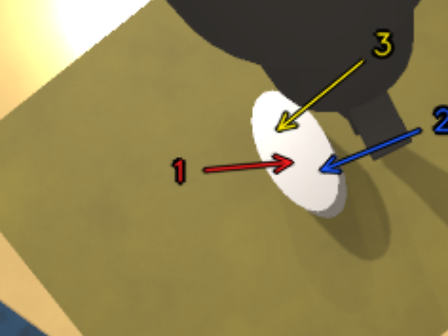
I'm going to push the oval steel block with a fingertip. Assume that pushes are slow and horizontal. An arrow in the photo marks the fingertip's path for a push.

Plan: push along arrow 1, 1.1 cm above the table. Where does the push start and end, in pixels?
From (205, 170) to (290, 162)

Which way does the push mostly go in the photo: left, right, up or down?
right

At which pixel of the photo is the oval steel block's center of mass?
(301, 157)

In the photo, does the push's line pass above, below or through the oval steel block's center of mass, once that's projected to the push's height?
Through it

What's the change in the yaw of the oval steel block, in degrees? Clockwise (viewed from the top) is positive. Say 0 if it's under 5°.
0
